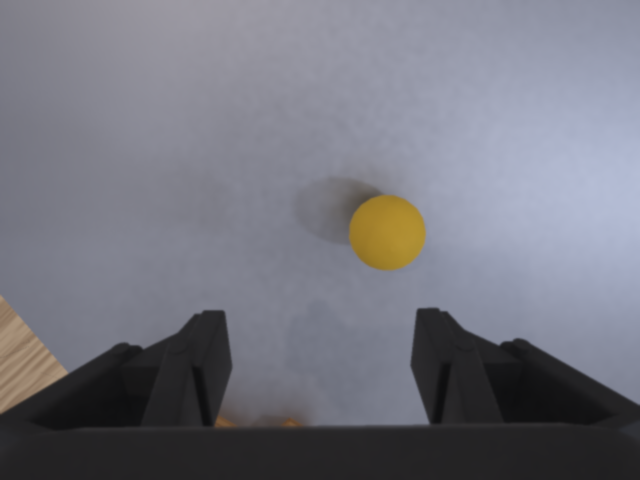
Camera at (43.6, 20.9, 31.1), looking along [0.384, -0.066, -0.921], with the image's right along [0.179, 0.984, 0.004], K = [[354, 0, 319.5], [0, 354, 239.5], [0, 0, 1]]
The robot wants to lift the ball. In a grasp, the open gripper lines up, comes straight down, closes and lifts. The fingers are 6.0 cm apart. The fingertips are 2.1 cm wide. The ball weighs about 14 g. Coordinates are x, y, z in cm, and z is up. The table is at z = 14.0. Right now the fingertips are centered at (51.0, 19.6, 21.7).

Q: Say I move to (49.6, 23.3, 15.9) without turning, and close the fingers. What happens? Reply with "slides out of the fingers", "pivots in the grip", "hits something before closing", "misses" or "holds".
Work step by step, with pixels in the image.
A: Open fingertips: (329, 220) and (461, 219)
Their height above the table: 1.9 cm
Way in: clear.
The fingers overlap it by 1.6 cm from their tips.
Width at the pads: 3.4 cm
Once gripped, the pads press on it about 10° from head-on.
Weight: about 14 g
Center of mass: (386, 232), 0.7 cm horizontally from the middle of where it's gripped
The pads can hold that.
Answer: holds
